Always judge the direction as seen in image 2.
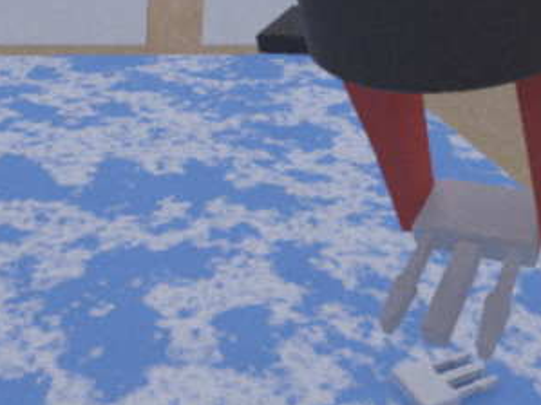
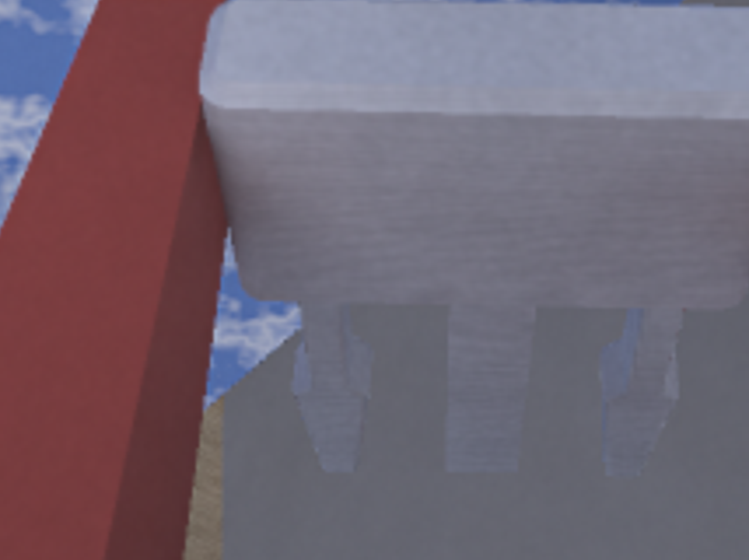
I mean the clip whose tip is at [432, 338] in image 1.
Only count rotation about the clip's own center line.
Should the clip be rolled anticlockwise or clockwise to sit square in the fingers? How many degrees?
0.0°
